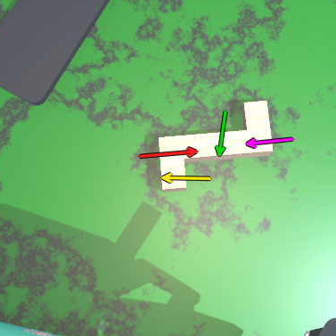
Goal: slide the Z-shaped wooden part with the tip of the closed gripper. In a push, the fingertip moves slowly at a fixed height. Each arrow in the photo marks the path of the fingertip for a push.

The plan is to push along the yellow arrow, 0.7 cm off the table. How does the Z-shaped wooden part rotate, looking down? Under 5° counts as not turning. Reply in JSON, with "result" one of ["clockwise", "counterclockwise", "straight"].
{"result": "clockwise"}
